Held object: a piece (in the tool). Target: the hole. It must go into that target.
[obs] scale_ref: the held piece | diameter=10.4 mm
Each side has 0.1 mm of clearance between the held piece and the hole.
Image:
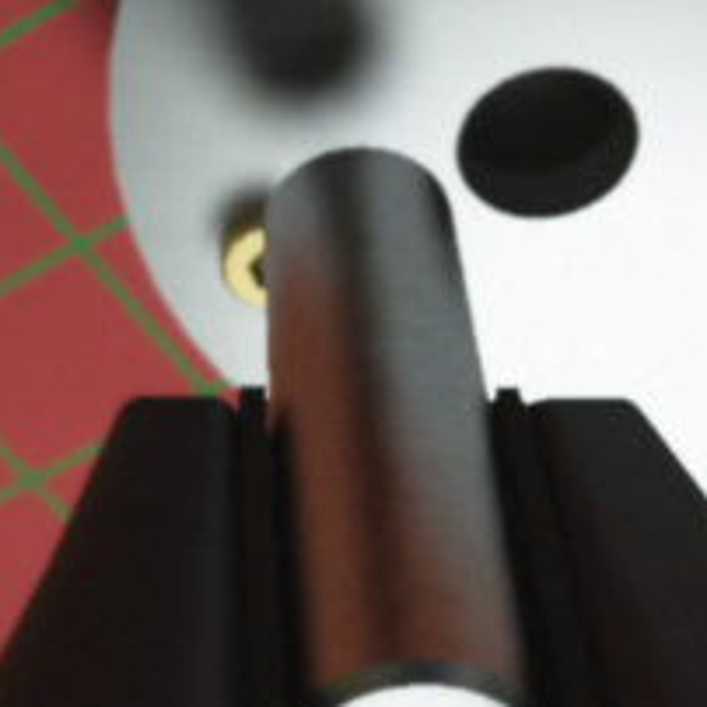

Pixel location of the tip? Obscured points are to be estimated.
(357, 219)
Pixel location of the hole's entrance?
(547, 145)
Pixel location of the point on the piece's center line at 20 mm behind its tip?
(386, 473)
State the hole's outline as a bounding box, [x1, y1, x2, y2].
[453, 64, 641, 222]
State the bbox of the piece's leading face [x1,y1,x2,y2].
[275, 149, 440, 284]
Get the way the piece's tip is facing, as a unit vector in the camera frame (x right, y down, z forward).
[0.02, -0.55, 0.83]
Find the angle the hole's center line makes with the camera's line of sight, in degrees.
34
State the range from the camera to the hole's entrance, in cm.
10.3 cm
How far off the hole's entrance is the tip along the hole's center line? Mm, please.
6.1 mm
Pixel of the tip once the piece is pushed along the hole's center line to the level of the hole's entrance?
(349, 157)
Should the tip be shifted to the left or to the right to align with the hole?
right
